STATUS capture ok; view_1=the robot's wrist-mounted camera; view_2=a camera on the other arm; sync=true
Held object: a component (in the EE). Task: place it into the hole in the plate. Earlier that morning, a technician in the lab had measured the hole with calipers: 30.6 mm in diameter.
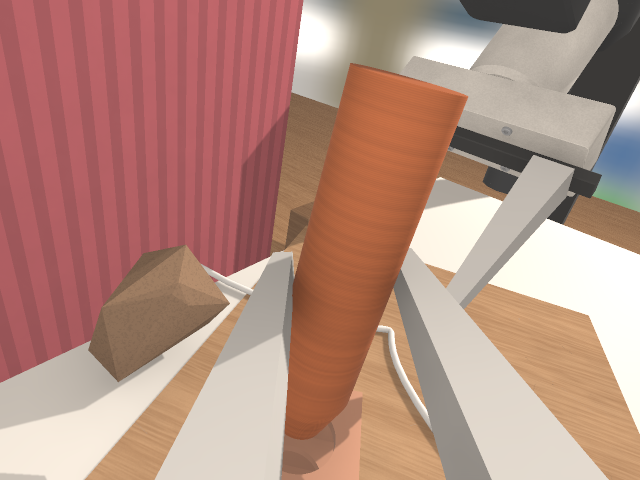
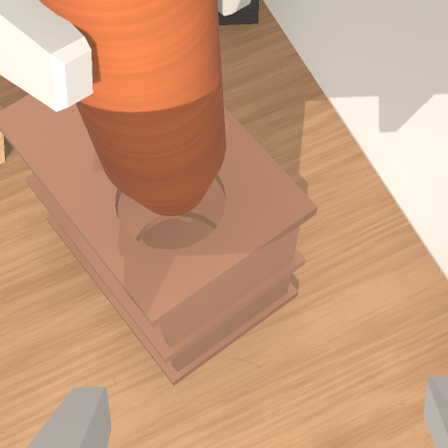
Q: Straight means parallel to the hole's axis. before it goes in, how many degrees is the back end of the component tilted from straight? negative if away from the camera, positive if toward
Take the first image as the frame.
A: -3°
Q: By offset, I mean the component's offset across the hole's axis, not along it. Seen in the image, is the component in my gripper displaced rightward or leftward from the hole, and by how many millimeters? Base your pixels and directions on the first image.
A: Leftward, 0.6 mm
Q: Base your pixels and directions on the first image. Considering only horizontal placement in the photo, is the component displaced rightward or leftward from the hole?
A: It's displaced leftward.
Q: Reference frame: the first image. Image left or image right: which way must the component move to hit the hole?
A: Image right
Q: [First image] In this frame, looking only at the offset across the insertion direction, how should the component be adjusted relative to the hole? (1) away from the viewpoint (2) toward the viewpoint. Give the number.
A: 2
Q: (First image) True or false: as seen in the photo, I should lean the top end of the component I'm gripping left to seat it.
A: True
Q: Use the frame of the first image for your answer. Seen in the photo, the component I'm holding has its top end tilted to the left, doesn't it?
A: No
